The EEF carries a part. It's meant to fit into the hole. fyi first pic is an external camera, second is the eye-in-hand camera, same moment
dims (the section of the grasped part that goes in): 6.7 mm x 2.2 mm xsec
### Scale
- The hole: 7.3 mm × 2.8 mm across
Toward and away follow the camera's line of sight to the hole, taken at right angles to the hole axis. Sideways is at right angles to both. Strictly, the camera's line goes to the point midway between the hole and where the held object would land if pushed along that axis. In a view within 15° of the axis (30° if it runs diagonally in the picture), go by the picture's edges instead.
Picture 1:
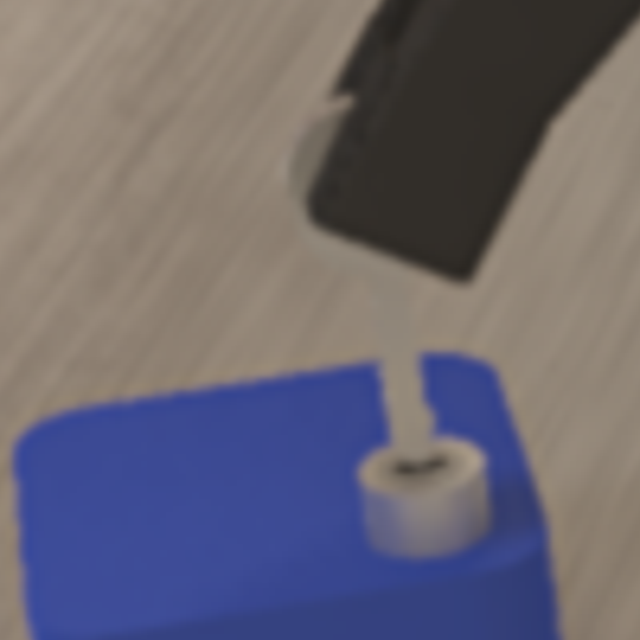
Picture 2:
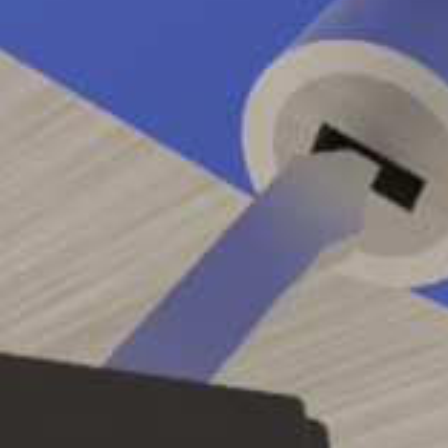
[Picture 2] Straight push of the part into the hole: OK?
Yes. It's lined up and straight, so slide it straight in.
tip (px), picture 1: [419, 459]
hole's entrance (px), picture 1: [420, 466]
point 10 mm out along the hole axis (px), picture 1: [412, 401]
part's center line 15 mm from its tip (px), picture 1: [405, 361]
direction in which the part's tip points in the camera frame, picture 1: [0.07, 0.88, 0.47]
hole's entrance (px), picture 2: [367, 166]
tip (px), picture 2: [359, 171]
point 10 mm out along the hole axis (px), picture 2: [293, 251]
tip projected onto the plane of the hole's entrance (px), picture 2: [367, 163]
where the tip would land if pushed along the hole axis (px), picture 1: [419, 466]
